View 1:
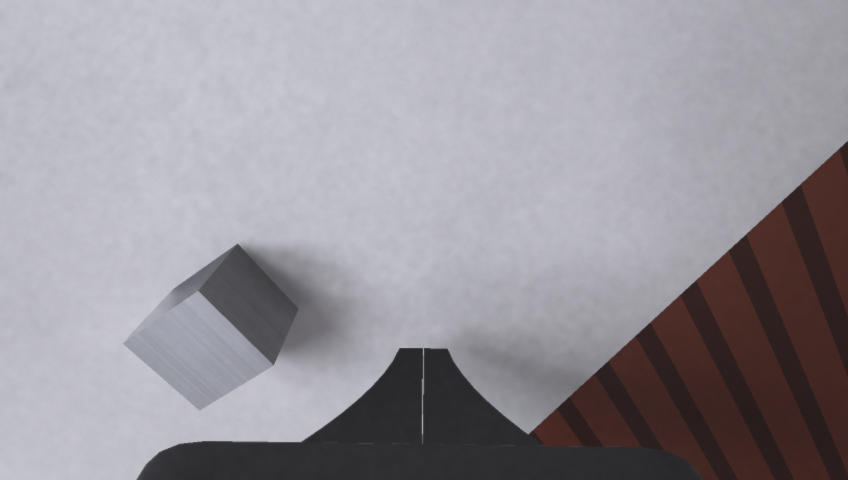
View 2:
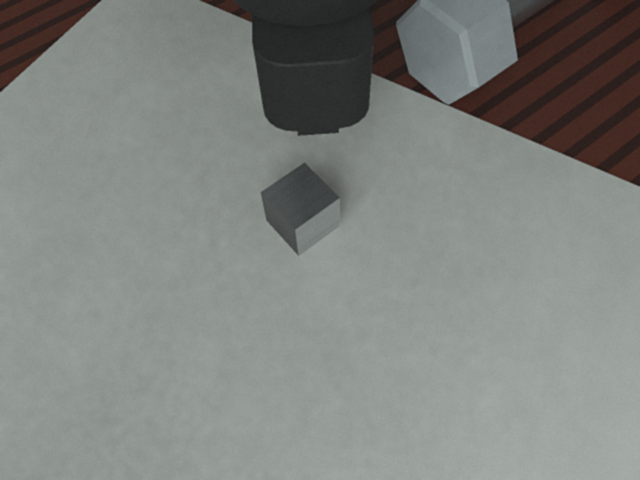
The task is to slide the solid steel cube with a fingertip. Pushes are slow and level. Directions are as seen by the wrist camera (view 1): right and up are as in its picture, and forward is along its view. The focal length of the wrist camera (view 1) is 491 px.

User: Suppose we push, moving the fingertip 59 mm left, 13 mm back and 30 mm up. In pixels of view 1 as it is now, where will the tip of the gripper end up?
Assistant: (200, 256)

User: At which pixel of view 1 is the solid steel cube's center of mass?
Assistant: (219, 324)

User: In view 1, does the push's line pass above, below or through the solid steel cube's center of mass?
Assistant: Above it

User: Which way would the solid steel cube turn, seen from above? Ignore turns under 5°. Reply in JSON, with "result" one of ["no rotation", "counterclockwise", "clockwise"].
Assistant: {"result": "counterclockwise"}

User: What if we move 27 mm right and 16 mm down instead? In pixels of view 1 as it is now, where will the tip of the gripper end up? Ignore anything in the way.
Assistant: (515, 411)

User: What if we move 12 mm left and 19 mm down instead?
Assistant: (383, 420)

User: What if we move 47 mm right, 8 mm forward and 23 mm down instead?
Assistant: (576, 424)

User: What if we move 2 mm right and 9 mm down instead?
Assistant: (431, 384)

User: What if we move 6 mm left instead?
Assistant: (402, 355)
